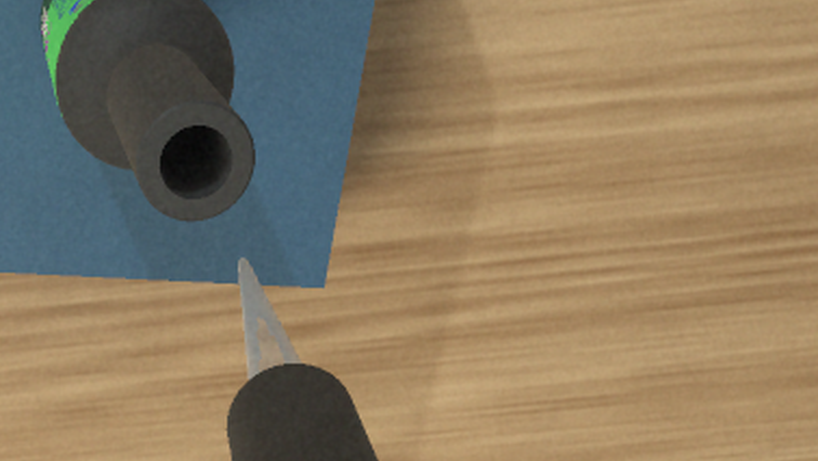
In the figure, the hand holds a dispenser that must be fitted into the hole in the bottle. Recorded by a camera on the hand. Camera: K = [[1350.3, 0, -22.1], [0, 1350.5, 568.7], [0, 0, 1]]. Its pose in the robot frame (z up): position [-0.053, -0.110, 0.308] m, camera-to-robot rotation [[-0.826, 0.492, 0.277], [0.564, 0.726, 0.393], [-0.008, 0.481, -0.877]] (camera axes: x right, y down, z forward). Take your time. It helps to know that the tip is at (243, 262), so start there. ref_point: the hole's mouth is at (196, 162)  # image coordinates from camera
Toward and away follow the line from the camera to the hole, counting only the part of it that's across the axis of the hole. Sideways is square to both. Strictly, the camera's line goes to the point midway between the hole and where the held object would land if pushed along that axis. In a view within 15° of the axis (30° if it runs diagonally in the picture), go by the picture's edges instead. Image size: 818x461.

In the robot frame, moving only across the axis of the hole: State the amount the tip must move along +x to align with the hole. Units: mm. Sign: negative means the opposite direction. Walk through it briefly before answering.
Move right ≈ 1.2 mm, along [-1.00, 0.00, 0.00]
Move farther from the camera ≈ -4.6 mm, along [0.00, 1.00, 0.00]
x: 1.2 × -1.0 + -4.6 × 0.0 = -1.2 mm
Final answer: -1.2
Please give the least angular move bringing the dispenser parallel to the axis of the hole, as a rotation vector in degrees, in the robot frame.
[-5, -3, 0]
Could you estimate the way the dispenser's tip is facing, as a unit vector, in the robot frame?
[-0.06, 0.08, -1.00]
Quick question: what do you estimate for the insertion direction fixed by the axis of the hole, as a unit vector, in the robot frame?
[0.00, 0.00, -1.00]
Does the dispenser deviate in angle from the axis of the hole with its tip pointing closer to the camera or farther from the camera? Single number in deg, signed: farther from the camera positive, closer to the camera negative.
5
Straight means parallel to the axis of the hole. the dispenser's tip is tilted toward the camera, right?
no
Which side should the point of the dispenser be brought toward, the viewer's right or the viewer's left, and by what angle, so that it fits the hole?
The viewer's left, 3°
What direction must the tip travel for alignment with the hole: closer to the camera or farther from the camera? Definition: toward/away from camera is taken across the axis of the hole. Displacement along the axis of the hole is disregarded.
closer
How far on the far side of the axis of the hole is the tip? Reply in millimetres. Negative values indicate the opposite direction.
4.6
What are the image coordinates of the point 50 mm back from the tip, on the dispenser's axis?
(294, 435)
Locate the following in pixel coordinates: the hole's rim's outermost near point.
(177, 131)
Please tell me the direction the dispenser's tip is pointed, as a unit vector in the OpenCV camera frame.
[0.10, -0.45, 0.89]
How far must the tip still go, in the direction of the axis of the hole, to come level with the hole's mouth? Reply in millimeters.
Can't tell exactly from nearly end-on: probably 14 to 32 mm. A side view would help.
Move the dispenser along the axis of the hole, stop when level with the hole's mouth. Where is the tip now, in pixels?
(206, 199)
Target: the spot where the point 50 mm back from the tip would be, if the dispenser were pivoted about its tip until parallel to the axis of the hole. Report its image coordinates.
(355, 457)
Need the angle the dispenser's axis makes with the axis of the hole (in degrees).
6°
